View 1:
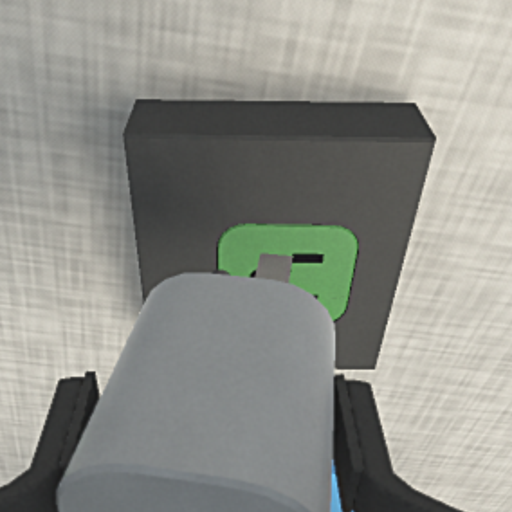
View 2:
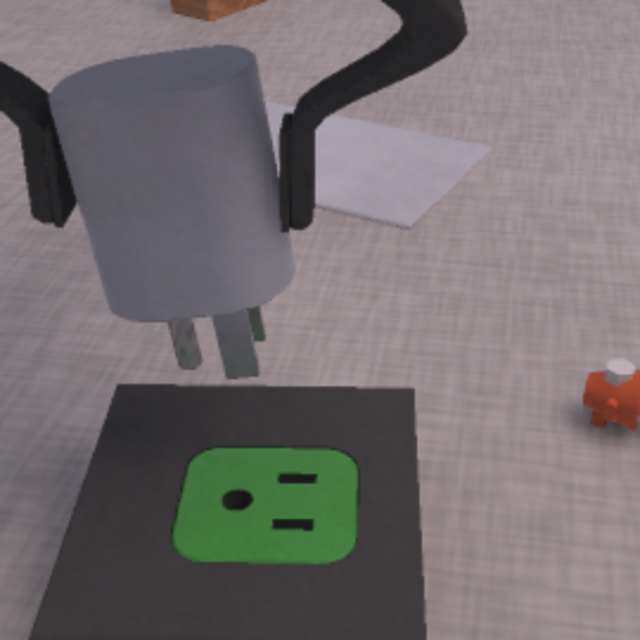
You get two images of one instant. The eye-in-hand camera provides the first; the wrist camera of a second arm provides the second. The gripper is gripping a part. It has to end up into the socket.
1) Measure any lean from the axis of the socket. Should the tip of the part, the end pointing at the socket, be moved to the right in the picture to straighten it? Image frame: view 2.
No
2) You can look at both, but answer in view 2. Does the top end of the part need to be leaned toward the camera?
Yes
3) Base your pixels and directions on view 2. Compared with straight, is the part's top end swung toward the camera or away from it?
The top end is swung away from the camera.
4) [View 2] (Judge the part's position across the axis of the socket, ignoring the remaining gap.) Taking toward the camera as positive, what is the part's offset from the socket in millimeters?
-17 mm
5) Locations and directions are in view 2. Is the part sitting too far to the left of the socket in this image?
Yes
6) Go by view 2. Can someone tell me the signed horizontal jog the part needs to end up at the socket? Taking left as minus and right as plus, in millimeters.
+7 mm
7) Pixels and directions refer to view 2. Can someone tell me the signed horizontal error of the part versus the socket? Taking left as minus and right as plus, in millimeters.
-7 mm
